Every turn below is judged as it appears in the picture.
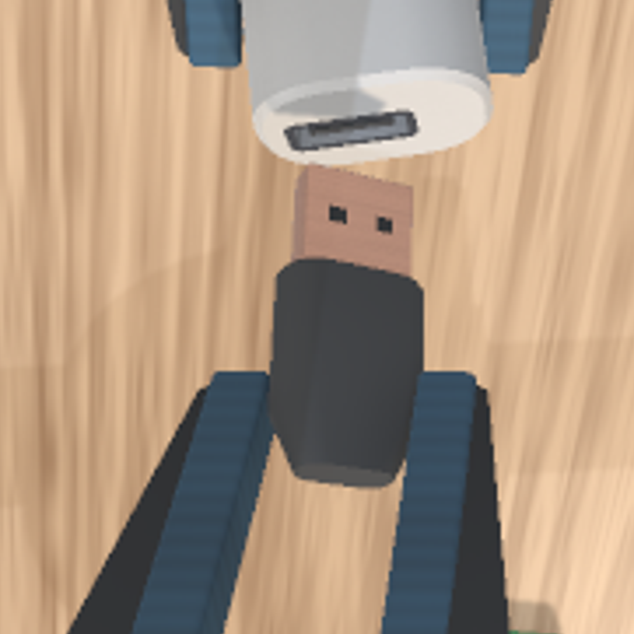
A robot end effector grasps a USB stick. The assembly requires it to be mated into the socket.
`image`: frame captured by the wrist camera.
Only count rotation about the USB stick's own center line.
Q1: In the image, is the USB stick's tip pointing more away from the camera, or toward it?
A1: Away

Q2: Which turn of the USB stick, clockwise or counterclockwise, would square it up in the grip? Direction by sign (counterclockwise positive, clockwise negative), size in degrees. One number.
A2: 29.5
